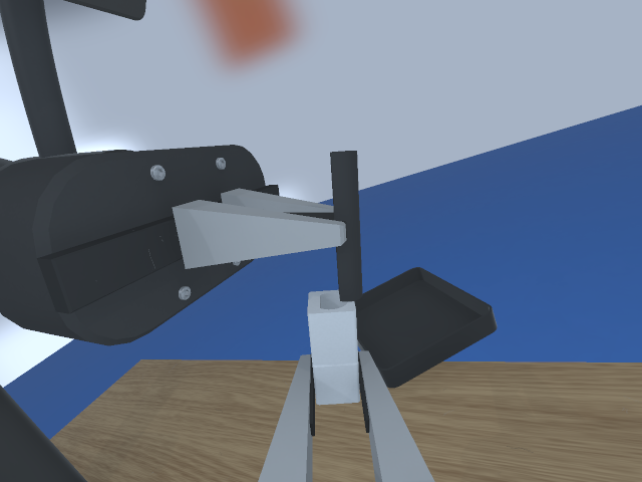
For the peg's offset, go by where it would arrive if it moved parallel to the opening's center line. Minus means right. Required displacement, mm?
6 mm
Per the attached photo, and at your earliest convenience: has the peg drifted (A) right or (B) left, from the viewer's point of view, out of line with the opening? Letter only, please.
A
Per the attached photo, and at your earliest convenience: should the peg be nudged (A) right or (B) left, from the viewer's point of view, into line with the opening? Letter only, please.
B
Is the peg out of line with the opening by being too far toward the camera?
No
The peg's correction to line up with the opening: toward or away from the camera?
Toward
